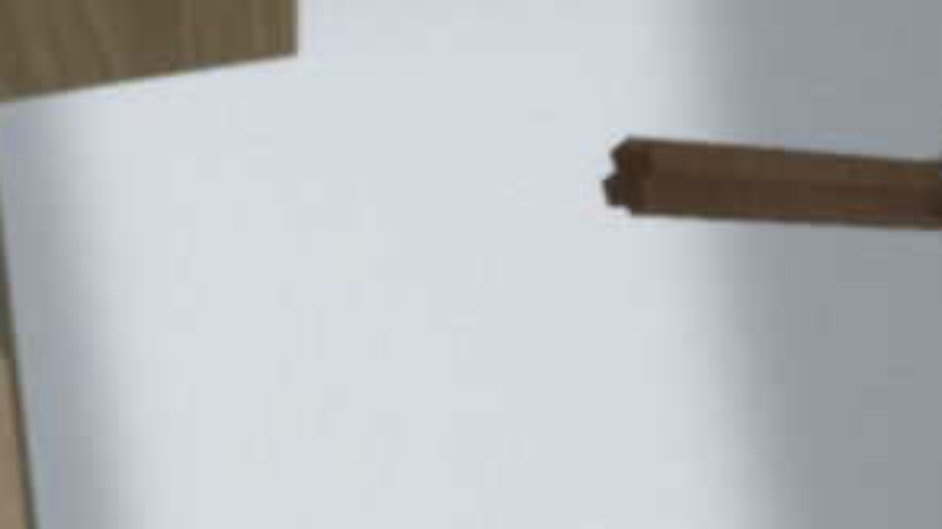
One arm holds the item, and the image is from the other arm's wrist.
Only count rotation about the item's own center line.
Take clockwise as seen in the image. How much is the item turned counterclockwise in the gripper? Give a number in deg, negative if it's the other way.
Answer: 23
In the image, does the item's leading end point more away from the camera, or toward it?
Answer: Toward
